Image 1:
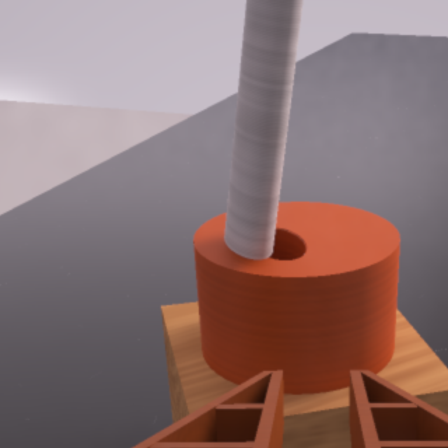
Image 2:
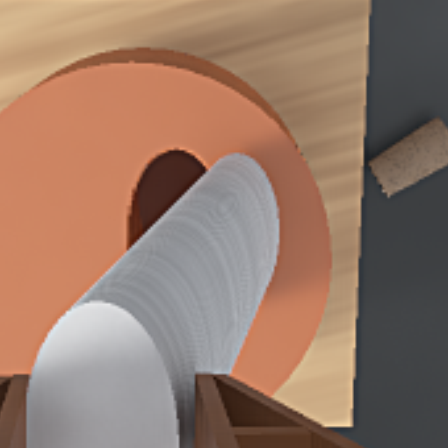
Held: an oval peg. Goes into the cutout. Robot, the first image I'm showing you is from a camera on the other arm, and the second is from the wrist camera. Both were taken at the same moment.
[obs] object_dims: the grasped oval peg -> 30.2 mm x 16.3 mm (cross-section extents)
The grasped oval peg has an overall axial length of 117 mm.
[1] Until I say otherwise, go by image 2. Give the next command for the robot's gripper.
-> Swing the oval peg's tail end 8° to the right, pivoting on its tip. Move the oval peg 11 mm to the left. Then push it straight in.
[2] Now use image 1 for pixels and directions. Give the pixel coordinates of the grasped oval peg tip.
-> [248, 243]
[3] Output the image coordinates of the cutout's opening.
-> [279, 243]
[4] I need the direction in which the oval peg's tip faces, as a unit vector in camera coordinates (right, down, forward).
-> [-0.14, 0.89, 0.44]
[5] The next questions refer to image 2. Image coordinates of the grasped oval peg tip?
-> [235, 233]
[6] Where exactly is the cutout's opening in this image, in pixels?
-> [175, 233]
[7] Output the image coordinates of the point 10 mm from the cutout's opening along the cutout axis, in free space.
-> [174, 244]
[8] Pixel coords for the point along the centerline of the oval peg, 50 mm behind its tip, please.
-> [196, 294]
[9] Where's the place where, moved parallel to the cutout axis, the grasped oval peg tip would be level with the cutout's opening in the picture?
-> [235, 232]
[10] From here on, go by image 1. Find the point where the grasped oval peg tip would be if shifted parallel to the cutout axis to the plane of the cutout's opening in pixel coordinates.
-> [248, 246]
